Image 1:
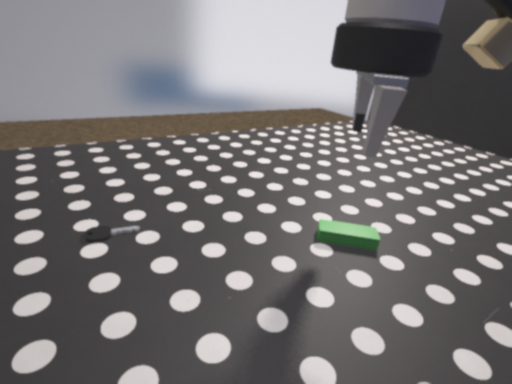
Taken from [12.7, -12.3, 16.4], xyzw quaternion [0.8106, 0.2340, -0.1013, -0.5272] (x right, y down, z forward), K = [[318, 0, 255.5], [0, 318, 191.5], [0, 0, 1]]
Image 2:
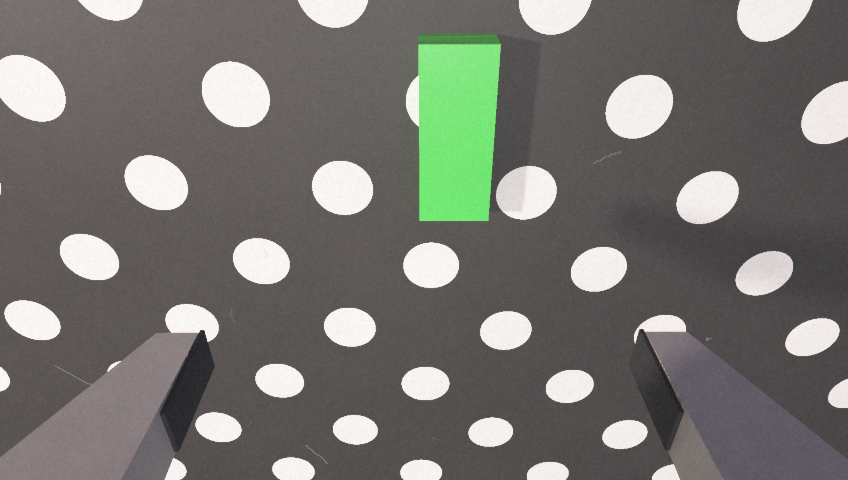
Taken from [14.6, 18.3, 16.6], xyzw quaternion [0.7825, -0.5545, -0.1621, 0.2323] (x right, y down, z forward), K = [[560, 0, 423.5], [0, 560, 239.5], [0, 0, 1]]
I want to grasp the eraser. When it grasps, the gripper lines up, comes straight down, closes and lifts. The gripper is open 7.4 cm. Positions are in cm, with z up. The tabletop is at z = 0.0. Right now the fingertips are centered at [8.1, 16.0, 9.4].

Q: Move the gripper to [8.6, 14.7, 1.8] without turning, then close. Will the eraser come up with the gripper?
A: No.

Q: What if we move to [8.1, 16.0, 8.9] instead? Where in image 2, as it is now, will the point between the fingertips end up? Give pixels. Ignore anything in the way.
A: [422, 331]

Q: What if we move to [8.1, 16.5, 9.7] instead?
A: [392, 354]

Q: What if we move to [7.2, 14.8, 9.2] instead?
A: [466, 390]

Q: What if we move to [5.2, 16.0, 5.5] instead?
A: [384, 320]
